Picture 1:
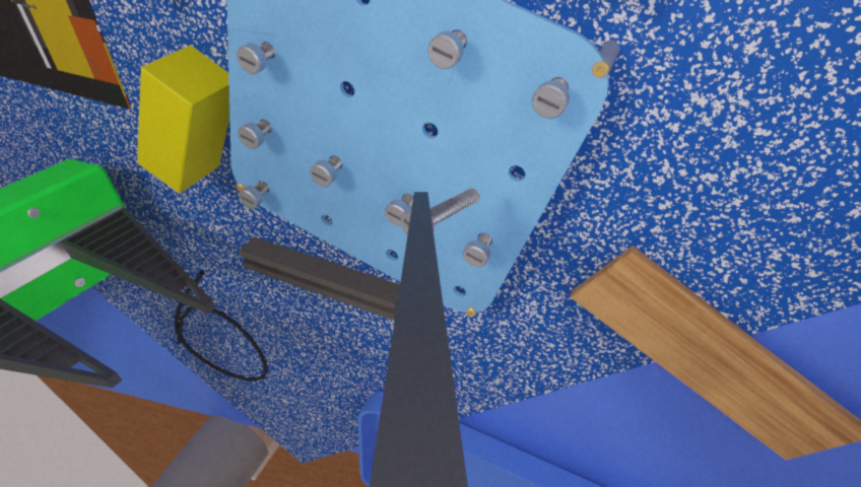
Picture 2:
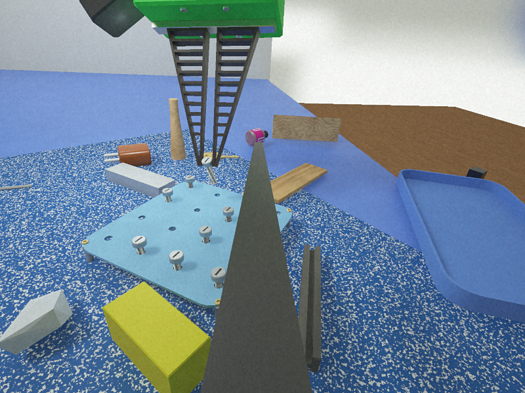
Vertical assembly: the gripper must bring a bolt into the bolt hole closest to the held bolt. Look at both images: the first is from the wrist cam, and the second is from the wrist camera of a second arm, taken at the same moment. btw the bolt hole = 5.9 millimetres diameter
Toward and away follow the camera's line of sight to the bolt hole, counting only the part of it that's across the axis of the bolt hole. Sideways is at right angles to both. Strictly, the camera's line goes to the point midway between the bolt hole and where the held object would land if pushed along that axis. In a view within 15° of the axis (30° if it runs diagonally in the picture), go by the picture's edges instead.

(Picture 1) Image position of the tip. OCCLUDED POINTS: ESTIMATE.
[473, 195]
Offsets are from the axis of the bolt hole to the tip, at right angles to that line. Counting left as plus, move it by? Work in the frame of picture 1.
-7.9 mm
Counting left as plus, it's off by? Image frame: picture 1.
7.9 mm
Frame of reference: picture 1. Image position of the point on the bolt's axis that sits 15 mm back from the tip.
[442, 211]
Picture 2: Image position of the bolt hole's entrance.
[217, 194]
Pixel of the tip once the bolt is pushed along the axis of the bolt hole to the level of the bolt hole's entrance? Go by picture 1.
[492, 168]
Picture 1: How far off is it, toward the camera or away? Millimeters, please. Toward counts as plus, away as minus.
-3.4 mm
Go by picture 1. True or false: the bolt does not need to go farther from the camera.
True
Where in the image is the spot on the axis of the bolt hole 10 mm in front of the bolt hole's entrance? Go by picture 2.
[217, 185]
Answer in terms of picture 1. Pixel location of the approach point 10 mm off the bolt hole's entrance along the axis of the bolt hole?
[507, 189]
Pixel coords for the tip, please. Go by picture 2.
[214, 183]
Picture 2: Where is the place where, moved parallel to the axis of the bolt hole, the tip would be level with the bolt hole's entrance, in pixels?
[214, 199]
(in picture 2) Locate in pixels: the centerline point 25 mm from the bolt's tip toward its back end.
[207, 162]
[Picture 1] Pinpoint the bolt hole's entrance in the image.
[516, 173]
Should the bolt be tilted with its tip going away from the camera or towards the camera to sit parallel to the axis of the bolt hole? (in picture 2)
towards
